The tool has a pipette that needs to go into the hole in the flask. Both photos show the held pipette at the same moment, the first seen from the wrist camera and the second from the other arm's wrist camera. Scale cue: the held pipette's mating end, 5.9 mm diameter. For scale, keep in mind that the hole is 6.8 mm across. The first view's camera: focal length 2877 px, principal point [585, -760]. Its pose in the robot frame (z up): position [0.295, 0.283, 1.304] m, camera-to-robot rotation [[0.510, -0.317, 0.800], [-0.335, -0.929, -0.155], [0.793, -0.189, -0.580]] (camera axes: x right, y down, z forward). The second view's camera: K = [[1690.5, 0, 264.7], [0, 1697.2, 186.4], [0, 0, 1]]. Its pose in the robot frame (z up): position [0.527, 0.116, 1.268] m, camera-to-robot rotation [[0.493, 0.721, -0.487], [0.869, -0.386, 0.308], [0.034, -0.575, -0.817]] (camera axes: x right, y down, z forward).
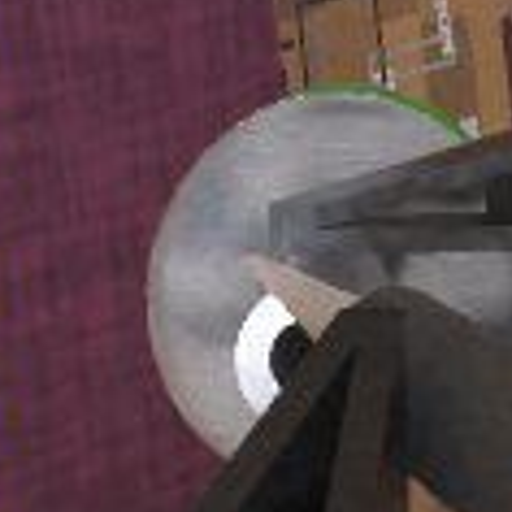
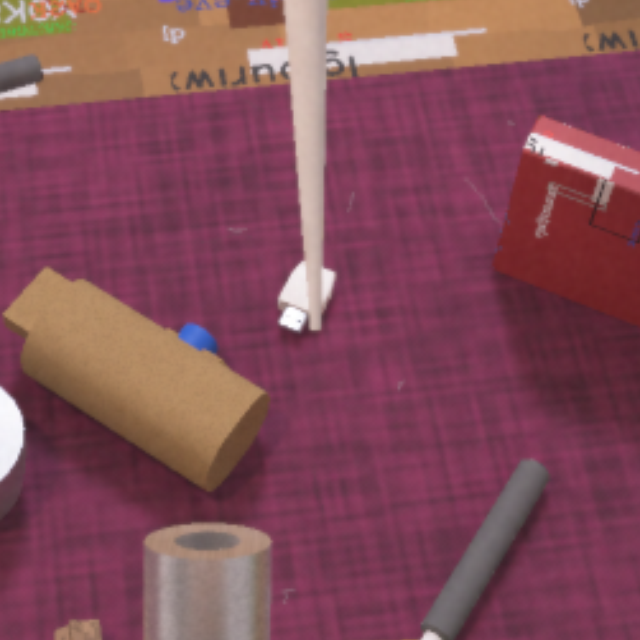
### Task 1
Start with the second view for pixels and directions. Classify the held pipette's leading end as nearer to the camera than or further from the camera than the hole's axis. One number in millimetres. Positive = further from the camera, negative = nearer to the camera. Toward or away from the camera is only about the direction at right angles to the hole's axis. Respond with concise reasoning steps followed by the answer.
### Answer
Tip at [316, 328], hole at [207, 540]
Gap along the axis ≈ 21.4 mm
Pushed straight in, it lands at [314, 531]
Its miss has a component of 10.5 px further from the camera
Scale that way ≈ 2.7 px/mm
Offset = 10.5 / 2.7 = 3.9 mm
So: +3.9
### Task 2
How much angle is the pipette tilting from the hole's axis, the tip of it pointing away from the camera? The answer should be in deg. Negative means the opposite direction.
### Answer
+16
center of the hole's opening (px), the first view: [304, 357]
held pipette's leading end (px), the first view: [247, 257]
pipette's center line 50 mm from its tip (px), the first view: [379, 351]
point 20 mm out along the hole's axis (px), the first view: [291, 387]
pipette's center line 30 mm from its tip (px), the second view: [307, 48]
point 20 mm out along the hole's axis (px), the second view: [208, 347]
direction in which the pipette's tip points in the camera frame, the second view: [0.04, 0.94, 0.34]
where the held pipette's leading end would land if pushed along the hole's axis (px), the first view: [265, 236]
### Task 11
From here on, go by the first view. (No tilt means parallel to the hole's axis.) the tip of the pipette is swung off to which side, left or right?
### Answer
left
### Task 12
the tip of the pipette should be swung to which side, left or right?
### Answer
right
